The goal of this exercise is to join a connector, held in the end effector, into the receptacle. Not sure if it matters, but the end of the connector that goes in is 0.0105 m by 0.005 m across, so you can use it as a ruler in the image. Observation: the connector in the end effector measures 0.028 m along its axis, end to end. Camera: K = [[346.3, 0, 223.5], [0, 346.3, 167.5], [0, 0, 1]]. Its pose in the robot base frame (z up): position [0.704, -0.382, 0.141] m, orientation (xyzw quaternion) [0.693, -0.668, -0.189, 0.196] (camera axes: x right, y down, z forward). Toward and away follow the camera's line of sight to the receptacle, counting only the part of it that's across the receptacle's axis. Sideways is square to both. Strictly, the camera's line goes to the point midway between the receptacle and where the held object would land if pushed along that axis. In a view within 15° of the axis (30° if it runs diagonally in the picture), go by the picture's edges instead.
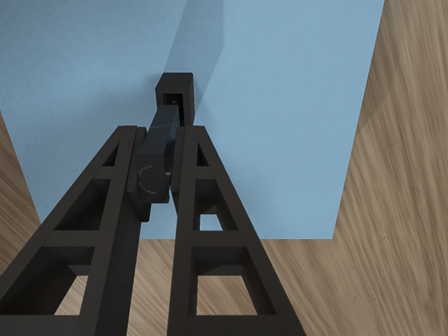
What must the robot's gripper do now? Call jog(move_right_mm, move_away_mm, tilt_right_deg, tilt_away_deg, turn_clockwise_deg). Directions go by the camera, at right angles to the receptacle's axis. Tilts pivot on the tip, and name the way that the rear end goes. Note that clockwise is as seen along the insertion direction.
jog(0.0, 0.0, 0, 0, 0)
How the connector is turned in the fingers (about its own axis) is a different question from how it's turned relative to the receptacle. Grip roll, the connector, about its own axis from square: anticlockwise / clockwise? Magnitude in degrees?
0°
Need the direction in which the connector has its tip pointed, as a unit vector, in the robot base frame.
[0.00, 0.00, -1.00]
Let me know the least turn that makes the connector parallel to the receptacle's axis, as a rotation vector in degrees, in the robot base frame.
[0, 0, 0]
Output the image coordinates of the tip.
(170, 123)
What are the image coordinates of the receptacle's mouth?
(174, 112)
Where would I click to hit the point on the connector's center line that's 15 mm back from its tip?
(162, 149)
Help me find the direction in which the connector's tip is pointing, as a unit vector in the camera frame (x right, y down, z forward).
[0.00, -0.52, 0.85]
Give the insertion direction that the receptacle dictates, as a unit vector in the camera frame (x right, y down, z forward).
[0.00, -0.52, 0.85]
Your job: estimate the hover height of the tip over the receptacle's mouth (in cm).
0.78
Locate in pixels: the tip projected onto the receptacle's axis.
(170, 123)
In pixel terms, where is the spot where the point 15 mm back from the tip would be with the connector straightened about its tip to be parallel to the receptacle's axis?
(162, 149)
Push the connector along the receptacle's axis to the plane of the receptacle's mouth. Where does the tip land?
(174, 112)
